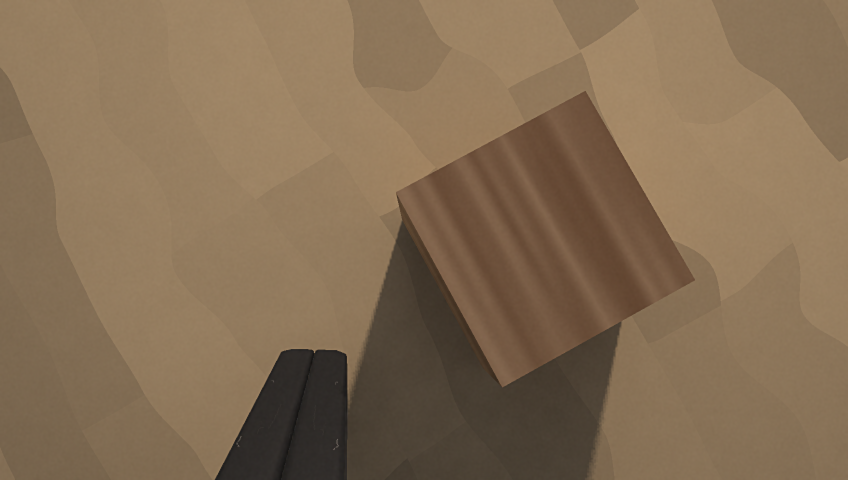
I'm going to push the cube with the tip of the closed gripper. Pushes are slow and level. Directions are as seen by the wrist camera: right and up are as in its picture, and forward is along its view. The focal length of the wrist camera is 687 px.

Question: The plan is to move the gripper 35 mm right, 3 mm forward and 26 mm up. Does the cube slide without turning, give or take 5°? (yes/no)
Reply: no
